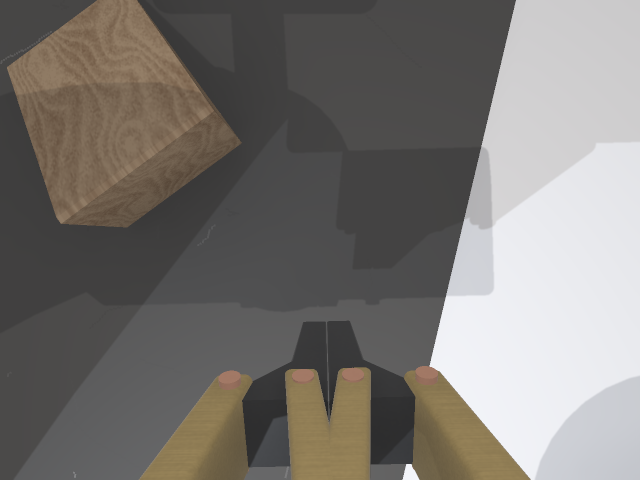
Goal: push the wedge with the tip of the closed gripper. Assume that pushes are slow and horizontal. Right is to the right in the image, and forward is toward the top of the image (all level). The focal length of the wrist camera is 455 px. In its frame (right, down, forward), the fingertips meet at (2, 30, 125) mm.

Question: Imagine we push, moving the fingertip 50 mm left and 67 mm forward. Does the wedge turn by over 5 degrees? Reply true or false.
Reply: true
